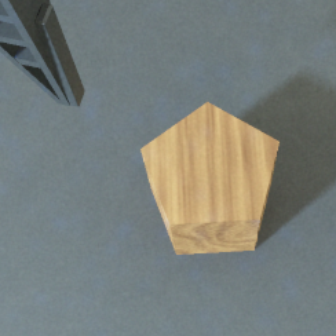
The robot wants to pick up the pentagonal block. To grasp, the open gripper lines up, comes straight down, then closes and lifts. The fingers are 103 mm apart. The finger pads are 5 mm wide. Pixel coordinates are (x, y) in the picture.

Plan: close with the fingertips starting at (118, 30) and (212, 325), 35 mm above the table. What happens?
The fingers miss it, and close on air.
